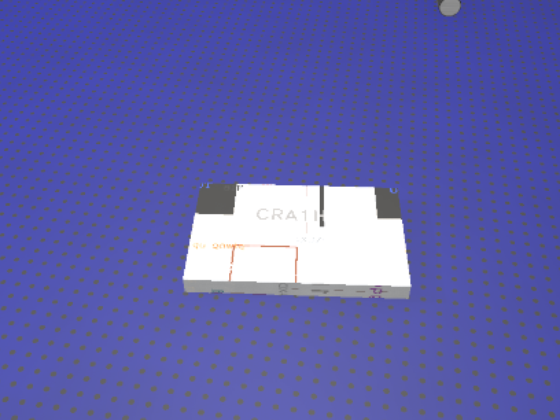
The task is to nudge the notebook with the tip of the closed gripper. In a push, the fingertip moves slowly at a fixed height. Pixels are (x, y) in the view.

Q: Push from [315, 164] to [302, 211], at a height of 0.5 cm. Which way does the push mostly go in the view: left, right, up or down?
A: down

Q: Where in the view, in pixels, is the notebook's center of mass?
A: [297, 237]

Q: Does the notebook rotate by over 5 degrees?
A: No
